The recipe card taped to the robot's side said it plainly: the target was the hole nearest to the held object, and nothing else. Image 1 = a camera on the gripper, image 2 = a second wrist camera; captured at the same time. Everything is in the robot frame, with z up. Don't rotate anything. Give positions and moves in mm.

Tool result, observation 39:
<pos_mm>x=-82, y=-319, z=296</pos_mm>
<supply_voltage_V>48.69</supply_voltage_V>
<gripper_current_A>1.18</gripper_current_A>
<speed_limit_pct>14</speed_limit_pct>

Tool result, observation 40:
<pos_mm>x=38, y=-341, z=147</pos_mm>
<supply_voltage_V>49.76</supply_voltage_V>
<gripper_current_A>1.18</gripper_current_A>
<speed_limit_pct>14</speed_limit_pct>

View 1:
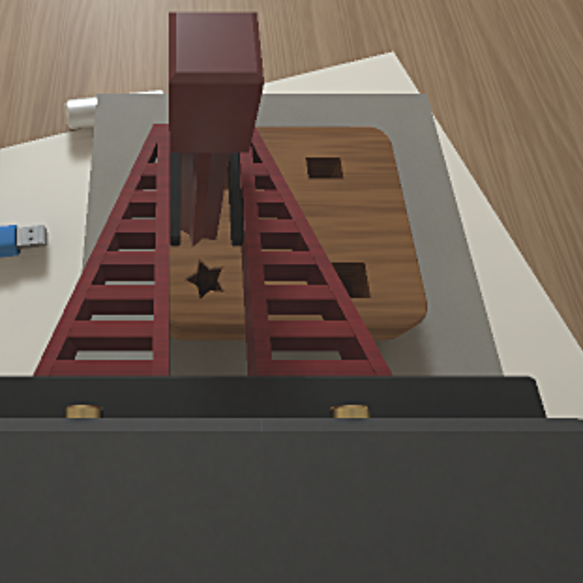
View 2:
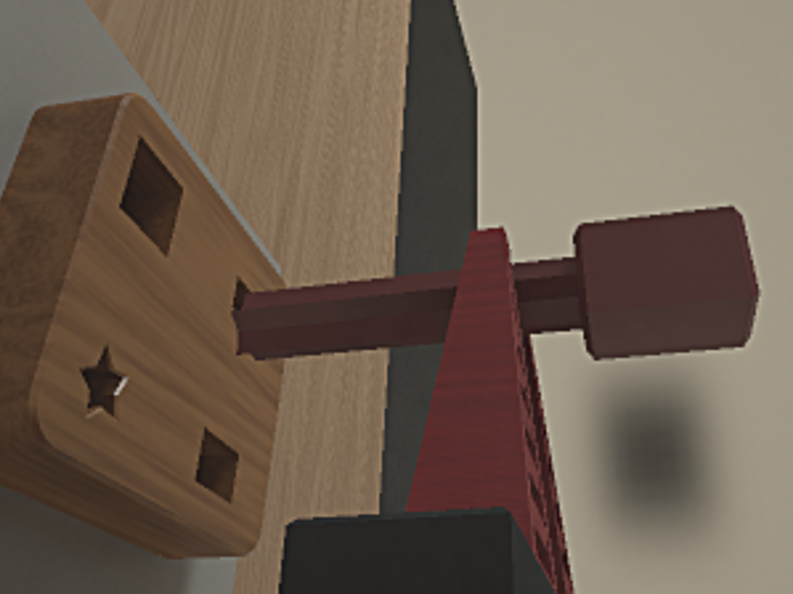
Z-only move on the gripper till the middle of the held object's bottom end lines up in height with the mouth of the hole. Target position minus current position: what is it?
x=0, y=0, z=-22
